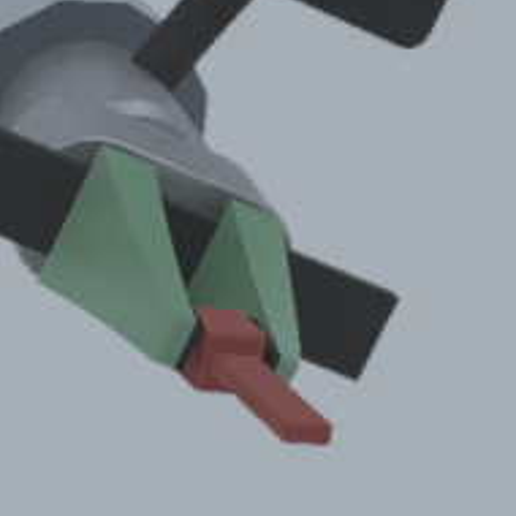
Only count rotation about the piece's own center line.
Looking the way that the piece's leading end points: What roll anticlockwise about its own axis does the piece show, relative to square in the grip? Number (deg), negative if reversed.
-17

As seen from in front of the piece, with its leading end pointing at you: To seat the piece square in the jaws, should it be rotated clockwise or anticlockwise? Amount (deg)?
clockwise, 17 degrees

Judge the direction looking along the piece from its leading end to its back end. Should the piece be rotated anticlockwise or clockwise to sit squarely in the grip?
clockwise

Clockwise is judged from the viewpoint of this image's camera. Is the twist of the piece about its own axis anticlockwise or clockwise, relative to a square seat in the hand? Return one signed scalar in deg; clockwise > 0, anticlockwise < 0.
-17
